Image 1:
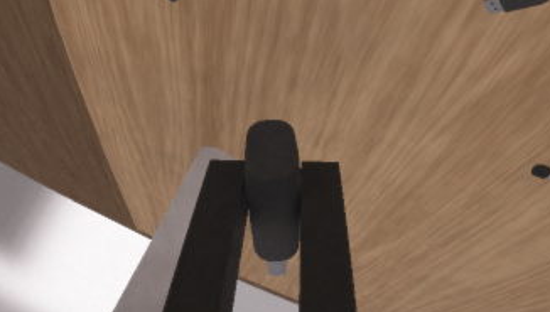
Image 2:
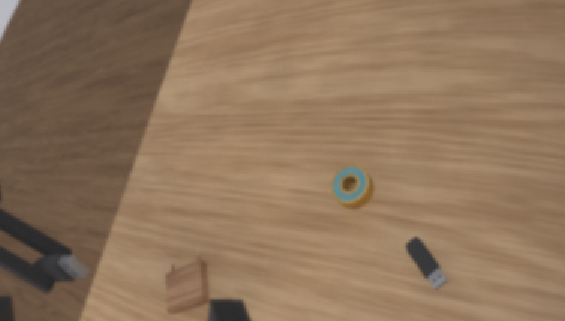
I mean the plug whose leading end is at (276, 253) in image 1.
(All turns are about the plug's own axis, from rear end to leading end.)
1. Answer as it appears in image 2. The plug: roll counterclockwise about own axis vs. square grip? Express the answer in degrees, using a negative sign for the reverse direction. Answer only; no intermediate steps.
-5

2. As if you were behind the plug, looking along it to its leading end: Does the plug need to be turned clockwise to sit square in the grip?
yes

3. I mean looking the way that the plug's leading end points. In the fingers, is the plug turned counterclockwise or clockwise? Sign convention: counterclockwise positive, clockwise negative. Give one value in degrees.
5
